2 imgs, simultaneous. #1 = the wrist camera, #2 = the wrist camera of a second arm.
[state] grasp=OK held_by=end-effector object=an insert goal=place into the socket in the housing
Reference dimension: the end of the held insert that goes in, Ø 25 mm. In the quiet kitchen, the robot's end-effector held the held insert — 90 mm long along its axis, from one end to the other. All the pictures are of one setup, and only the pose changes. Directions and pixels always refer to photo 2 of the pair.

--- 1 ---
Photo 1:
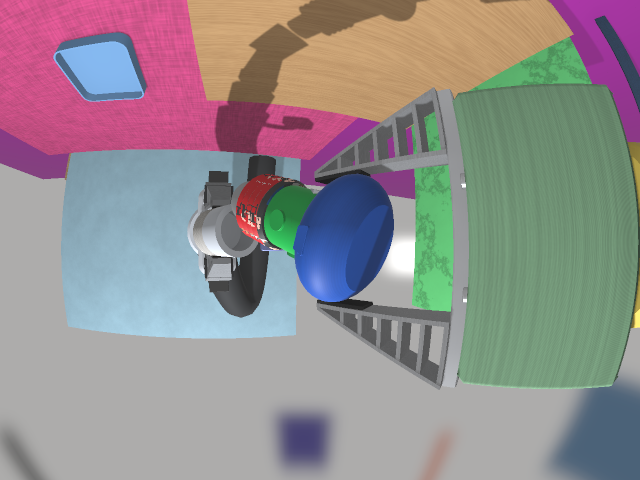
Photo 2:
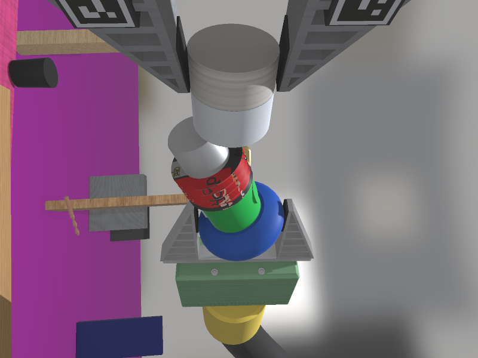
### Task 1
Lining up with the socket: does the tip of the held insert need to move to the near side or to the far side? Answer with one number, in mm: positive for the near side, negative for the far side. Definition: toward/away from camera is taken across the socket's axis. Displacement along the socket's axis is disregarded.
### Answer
-2

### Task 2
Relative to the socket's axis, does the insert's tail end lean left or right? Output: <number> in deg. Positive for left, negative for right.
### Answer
-19
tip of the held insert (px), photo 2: [191, 133]
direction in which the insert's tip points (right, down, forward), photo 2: [-0.29, -0.60, -0.75]
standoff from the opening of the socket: 6 mm

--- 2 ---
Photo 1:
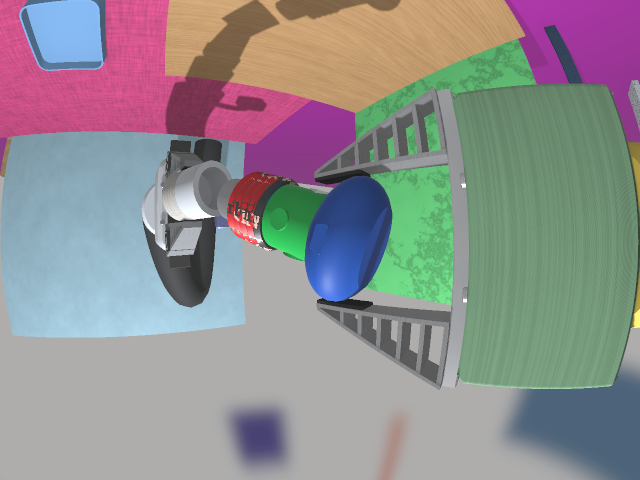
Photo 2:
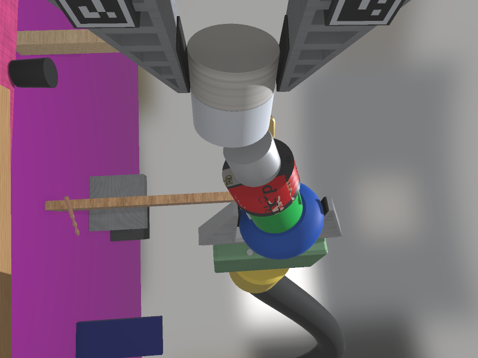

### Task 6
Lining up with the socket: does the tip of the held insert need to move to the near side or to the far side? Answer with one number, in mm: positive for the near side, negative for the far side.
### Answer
-5

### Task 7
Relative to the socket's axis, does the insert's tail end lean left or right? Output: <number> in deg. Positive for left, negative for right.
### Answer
-19
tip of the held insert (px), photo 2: [247, 144]
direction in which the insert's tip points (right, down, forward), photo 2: [-0.30, -0.54, -0.79]
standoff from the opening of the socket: 10 mm

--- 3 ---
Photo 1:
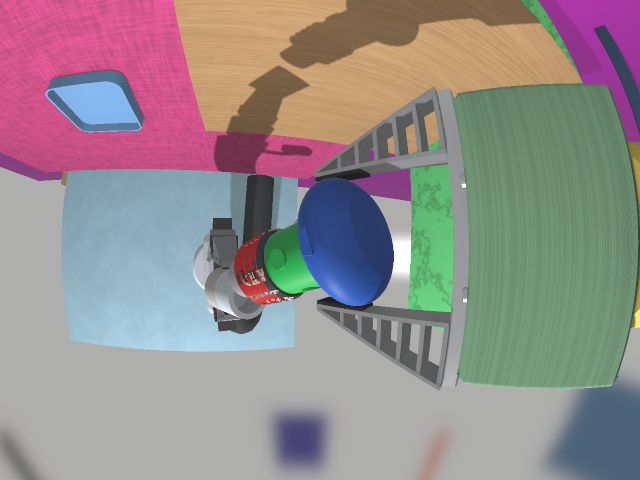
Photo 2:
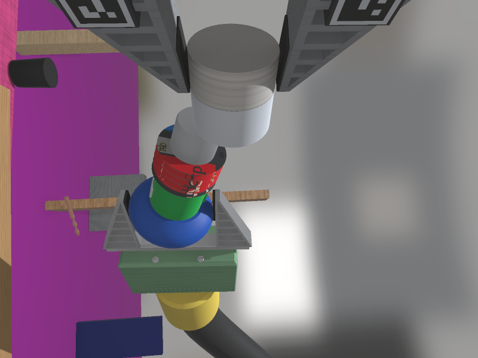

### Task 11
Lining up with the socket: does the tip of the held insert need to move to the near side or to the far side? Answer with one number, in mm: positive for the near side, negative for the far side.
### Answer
12

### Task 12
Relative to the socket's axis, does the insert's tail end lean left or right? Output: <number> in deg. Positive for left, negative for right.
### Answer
17
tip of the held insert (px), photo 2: [201, 122]
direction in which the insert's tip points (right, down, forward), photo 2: [0.32, -0.63, -0.71]
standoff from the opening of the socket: 12 mm
